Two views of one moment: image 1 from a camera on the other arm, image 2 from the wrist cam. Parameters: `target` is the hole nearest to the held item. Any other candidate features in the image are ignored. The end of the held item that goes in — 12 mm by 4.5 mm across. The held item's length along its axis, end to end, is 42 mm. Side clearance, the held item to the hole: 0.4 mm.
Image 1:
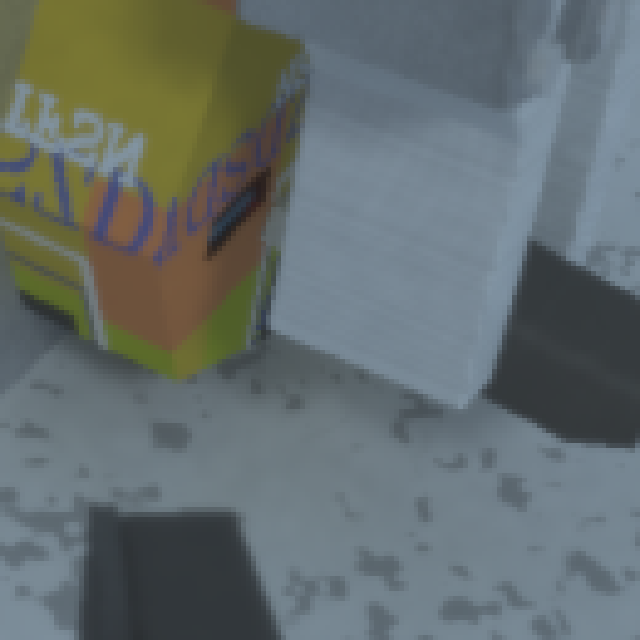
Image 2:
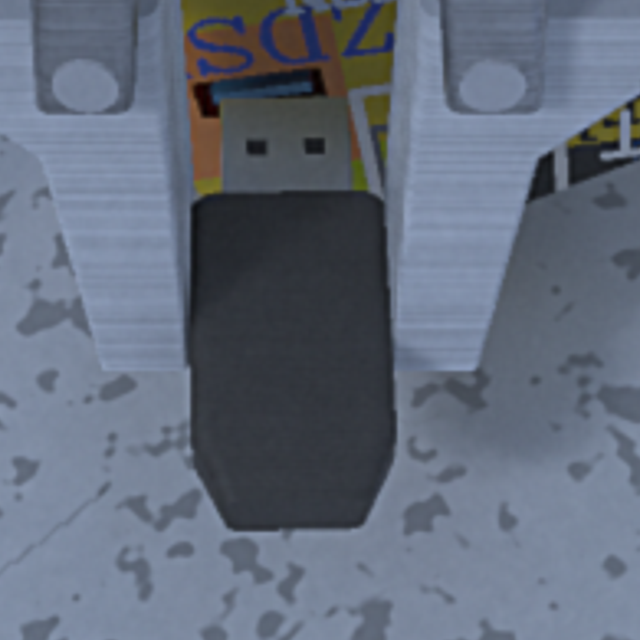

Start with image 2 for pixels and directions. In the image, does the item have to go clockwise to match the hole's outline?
No.

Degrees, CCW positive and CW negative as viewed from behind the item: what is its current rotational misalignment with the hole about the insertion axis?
-10°

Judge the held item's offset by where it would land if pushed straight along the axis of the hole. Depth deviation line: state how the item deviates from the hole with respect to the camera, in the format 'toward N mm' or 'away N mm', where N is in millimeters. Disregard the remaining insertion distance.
toward 2.2 mm

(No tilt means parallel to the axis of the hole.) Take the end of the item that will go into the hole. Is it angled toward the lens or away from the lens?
Toward the lens

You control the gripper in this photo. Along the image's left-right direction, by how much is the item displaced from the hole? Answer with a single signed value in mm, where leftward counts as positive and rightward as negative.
-2.3 mm

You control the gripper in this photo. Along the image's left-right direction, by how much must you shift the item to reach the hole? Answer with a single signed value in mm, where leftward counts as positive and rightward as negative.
+2.3 mm

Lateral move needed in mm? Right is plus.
-2.3 mm
